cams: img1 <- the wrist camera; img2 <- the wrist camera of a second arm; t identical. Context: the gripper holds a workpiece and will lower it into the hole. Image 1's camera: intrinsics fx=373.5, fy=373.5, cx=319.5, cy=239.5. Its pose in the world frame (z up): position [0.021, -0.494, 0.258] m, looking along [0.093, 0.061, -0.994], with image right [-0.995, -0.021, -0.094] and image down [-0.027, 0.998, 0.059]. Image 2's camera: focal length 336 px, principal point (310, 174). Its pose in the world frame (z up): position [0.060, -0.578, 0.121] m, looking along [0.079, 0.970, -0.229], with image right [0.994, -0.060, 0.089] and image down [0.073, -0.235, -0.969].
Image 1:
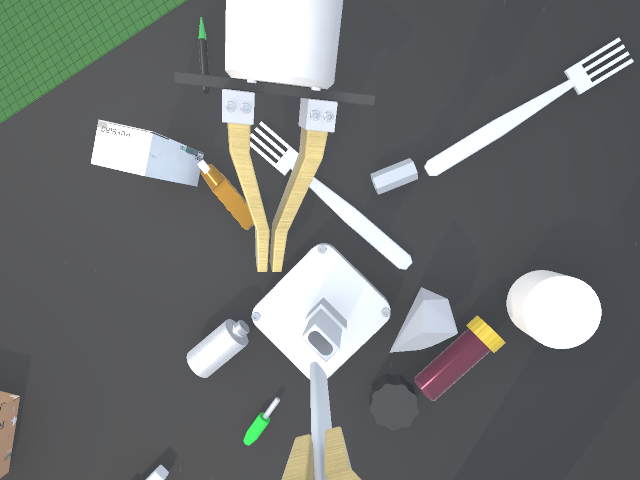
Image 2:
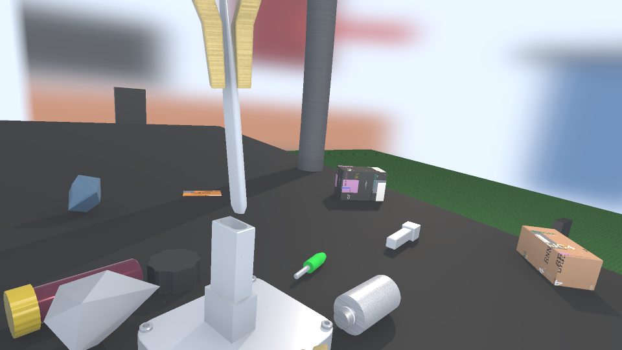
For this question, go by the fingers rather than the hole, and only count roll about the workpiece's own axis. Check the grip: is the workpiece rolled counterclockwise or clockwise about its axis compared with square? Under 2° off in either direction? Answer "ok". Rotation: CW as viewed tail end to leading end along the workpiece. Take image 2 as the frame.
Counterclockwise
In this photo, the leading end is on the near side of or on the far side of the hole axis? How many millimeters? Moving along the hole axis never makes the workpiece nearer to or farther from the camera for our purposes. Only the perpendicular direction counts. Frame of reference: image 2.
Far side, 13 mm
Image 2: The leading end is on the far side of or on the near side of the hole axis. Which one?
Far side
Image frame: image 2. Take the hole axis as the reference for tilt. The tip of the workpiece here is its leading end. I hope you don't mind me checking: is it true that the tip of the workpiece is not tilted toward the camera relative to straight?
No
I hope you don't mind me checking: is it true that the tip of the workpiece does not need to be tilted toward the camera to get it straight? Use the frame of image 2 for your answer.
Yes
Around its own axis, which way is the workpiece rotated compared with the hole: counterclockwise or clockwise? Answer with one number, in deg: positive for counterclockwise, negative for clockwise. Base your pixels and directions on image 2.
-9
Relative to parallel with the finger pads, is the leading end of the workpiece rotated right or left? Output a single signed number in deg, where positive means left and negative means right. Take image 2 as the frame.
0
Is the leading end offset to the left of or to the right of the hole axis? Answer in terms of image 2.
Right
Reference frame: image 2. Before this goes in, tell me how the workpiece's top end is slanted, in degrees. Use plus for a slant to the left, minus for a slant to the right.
+6°
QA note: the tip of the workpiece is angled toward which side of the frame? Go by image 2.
Right
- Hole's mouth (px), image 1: (320, 343)
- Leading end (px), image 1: (318, 367)
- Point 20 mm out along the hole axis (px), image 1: (316, 356)
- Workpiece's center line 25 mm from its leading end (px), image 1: (319, 394)
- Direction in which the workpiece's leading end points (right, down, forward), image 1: [-0.04, -0.19, 0.98]
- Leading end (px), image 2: (239, 212)
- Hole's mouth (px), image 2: (233, 223)
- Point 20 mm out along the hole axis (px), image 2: (235, 183)
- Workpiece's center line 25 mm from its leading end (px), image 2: (235, 164)
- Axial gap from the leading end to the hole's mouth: 1 mm
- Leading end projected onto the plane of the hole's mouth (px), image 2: (239, 214)
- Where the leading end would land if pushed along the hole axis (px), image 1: (318, 366)
